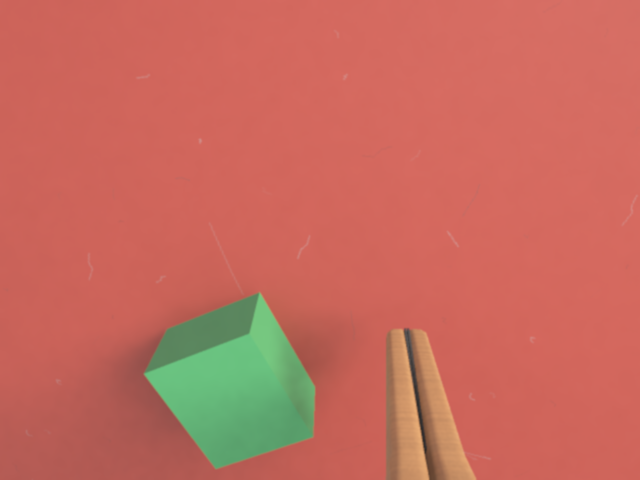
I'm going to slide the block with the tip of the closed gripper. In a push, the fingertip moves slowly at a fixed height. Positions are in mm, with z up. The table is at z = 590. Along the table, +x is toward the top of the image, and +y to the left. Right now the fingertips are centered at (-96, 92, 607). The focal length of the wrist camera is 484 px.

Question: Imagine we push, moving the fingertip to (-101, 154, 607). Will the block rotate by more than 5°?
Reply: Yes

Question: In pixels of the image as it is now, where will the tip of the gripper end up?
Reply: (184, 346)
